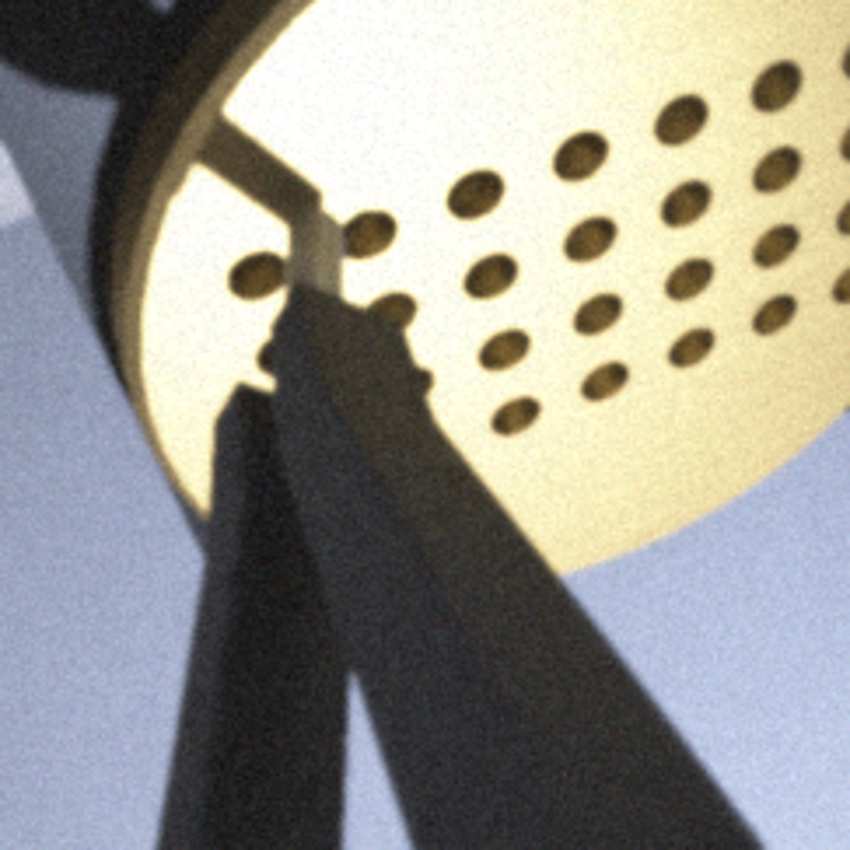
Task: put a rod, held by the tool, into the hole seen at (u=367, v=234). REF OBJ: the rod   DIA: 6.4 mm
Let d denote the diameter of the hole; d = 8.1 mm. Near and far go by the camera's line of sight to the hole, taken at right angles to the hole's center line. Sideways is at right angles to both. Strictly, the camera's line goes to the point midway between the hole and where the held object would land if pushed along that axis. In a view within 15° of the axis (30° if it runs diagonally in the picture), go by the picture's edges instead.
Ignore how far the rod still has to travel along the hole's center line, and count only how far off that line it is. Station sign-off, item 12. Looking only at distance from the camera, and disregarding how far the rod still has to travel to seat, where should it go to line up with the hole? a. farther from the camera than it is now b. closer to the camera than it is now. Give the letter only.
a

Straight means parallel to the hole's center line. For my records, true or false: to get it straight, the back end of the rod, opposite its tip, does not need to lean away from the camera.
False

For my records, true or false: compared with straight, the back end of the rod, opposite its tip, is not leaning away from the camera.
True

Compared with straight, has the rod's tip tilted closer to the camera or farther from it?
Farther from the camera.

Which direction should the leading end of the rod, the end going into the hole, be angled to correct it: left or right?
left

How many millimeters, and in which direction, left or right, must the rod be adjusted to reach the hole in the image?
5.3 mm, right
